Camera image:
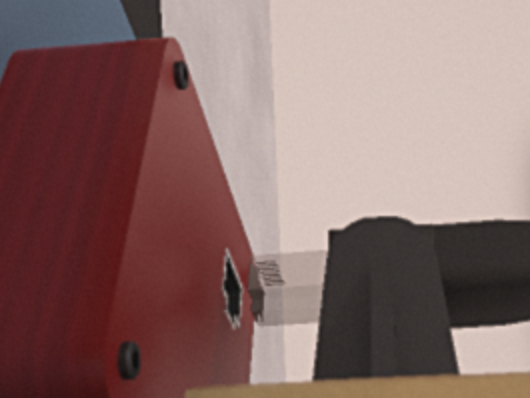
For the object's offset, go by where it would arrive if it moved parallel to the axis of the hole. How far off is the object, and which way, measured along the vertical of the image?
1 mm toward the bottom
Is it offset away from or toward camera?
Toward
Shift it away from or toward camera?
Away
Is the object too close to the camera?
Yes.
